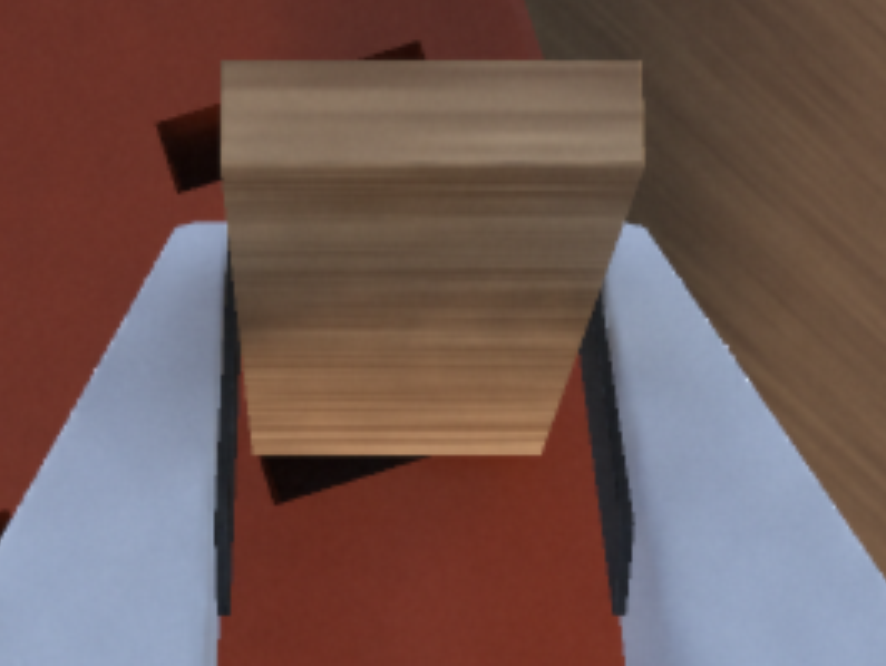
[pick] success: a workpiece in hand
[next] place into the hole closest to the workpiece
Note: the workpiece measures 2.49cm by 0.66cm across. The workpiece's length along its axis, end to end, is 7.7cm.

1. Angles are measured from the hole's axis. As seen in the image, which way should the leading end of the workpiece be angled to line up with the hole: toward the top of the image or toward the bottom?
top
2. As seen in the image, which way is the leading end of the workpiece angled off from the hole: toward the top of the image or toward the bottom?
bottom
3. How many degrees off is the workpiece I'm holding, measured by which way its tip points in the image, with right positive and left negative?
-2°
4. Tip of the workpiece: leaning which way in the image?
Left
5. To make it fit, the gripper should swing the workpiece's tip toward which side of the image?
Right
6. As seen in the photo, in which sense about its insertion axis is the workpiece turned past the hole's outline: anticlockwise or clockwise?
clockwise
